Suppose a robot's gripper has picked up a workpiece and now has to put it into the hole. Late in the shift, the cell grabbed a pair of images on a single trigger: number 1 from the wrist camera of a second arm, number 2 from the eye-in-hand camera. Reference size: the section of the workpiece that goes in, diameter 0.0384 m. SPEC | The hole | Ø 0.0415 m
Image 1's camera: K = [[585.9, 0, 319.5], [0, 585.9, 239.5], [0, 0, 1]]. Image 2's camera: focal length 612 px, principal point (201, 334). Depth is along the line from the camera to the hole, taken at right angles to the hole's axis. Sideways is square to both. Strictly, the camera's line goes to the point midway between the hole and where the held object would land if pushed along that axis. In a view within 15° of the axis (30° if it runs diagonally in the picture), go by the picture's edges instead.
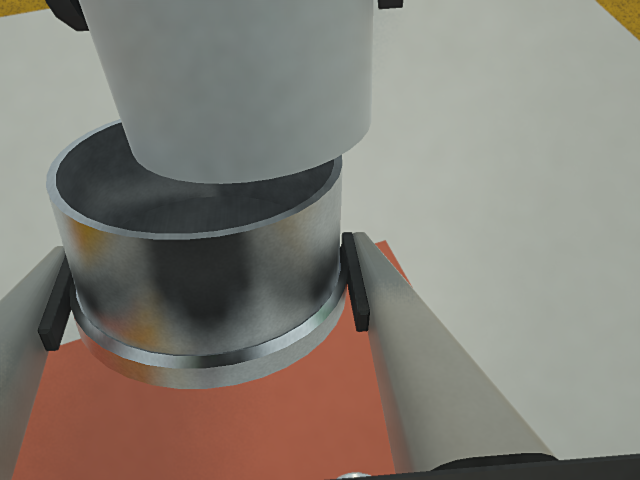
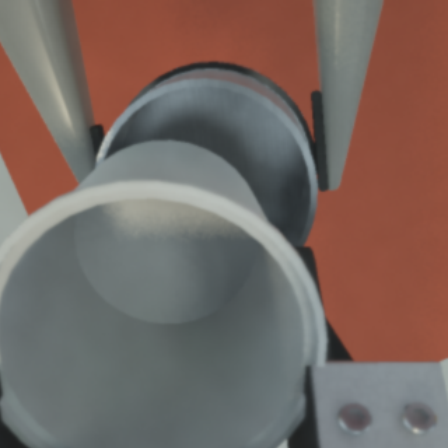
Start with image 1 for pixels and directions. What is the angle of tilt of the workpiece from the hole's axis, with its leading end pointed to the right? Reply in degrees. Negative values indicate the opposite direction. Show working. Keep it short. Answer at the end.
Leading end at (252, 125)
10 mm back along its center line: (242, 63)
If it were straight, that would be at (248, 63)
The difference has a component of 6.0 px to the left
At about 6.62 px/mm, that's 6.0 / 6.62 = 0.9 mm
Its back end leans asin(0.9 / 10) = 5° that way, so its leading end points to the right
Answer: 5
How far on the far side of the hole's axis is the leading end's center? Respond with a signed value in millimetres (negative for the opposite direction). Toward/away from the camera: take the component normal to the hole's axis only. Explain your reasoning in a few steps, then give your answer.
Image 1: leading end at (252, 125), hole at (199, 158)
Image 2: leading end at (166, 239), hole at (203, 199)
Let g be the gap along the axis, d the offset away from image 1's camera, and s the offset to the right in image 1
s ≈ 8.7 mm
In image 1 it looks 4.5 mm out along the axis: 0.9 g + 0.44 d - 0.02 s = 4.5
In image 2 it looks 9.7 mm out along the axis: 0.27 g + 0.83 d + 0.49 s = 9.7
Solving: g = 2.4 mm, d = 5.8 mm
Answer: 5.8
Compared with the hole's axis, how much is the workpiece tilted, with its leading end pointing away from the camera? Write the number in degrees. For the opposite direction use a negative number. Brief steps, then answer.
Leading end at (252, 125)
10 mm back along its center line: (242, 63)
If it were straight, that would be at (248, 63)
The difference has a component of 0.4 px further from the camera
At about 2.15 px/mm, that's 0.4 / 2.15 = 0.2 mm
Its back end leans asin(0.2 / 10) = 1° that way, so its leading end points nearer to the camera
Answer: -1
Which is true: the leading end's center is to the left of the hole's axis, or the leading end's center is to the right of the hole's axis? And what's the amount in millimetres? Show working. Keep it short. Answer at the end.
Leading end at (252, 125), hole at (199, 158)
Gap along the axis ≈ 2.4 mm
Pushed straight in, it lands at (253, 138)
Its miss has a component of 55.1 px to the right
Scale that way ≈ 6.36 px/mm
Offset = 55.1 / 6.36 = 8.7 mm
Answer: Right, 8.7 mm
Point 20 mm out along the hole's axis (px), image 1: (183, 24)
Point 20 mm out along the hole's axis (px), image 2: (193, 231)
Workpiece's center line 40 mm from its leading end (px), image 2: (153, 331)
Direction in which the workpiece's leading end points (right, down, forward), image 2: [0.00, -0.46, 0.89]
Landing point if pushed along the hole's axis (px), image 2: (168, 236)
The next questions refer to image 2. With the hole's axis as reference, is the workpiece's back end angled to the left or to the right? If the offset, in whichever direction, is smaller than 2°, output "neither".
Right
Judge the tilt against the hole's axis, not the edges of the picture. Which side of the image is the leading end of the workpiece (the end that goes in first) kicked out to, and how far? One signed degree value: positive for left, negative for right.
5°
